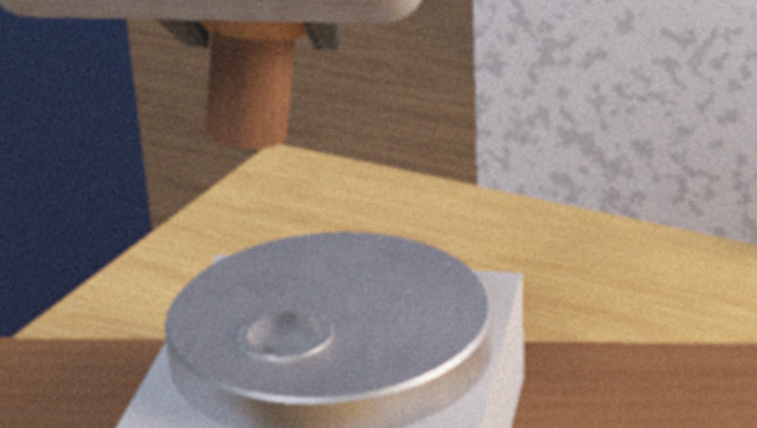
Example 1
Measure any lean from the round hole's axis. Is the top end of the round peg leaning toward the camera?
No

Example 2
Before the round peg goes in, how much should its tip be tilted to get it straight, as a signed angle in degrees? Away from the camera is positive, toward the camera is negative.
+5°

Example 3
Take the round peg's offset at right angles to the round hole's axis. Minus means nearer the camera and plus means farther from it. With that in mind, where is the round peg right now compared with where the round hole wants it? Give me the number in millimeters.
-13 mm

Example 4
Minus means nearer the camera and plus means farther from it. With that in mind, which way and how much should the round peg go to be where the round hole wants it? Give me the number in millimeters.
+13 mm

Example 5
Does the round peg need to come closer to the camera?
No.

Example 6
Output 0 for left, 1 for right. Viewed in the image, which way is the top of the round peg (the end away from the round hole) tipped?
1

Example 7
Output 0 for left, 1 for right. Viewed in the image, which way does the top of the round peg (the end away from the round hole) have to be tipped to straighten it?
0

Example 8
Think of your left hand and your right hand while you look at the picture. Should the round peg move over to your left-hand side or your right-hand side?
It should move over to the right-hand side.

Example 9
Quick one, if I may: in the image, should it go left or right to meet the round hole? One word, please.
right

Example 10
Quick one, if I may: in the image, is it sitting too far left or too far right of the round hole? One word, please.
left
